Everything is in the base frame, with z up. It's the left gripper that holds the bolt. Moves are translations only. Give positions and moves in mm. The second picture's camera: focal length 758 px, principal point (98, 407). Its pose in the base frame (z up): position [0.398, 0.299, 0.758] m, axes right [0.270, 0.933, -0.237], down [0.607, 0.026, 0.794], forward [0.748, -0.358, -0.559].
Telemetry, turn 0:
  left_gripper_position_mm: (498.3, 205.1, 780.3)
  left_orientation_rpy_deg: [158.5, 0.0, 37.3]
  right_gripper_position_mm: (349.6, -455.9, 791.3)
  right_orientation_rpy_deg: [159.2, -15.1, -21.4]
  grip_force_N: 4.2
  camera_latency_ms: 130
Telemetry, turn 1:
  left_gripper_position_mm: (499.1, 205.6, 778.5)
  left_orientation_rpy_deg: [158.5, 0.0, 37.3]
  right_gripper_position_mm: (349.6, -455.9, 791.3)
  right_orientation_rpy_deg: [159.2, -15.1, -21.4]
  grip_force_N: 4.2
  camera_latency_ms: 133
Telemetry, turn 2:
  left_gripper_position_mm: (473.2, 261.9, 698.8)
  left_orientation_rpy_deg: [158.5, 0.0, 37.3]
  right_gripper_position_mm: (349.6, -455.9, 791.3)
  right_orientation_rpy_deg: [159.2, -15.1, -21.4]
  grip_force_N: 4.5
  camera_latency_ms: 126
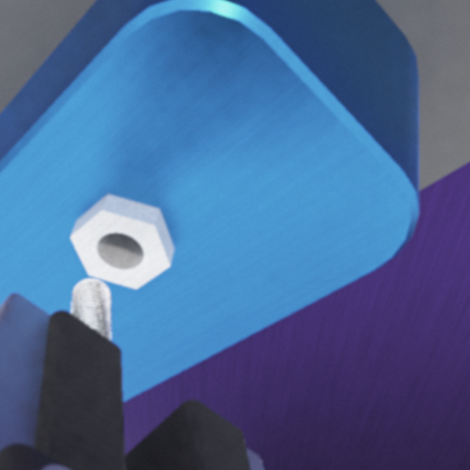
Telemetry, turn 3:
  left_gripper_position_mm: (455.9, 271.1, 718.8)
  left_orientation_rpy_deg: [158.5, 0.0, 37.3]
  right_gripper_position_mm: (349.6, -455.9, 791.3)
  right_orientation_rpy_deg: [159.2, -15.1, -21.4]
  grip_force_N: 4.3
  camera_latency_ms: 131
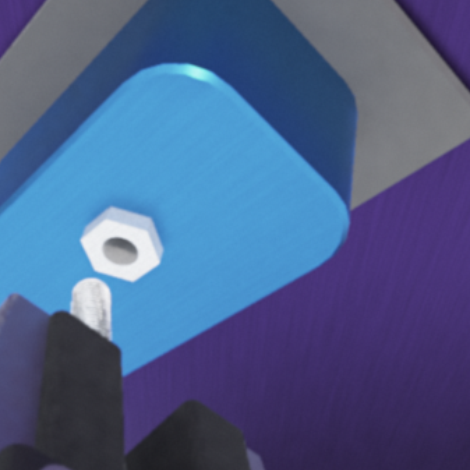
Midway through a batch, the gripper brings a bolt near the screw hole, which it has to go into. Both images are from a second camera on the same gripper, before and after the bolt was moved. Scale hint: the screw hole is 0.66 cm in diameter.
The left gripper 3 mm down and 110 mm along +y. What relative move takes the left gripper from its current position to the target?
(0.0, 110.0, -3.0)
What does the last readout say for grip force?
4.3 N
